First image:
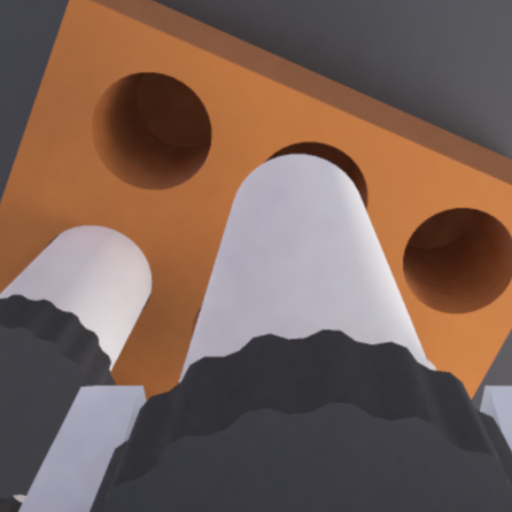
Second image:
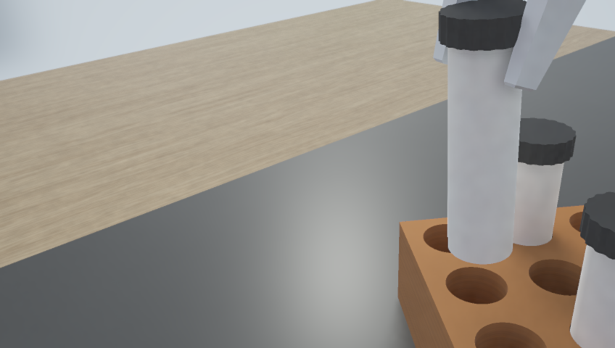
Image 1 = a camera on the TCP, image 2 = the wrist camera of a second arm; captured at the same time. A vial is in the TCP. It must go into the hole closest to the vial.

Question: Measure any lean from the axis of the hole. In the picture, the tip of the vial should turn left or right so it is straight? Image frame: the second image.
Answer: left
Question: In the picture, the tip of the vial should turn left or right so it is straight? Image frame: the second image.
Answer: left
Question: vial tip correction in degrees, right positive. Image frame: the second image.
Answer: -3
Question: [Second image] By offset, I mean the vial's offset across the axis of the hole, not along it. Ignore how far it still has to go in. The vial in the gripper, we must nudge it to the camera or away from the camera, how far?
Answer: Away from the camera, 4.0 mm.
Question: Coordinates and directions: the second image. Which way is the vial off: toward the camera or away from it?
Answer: Toward the camera, 4.0 mm.
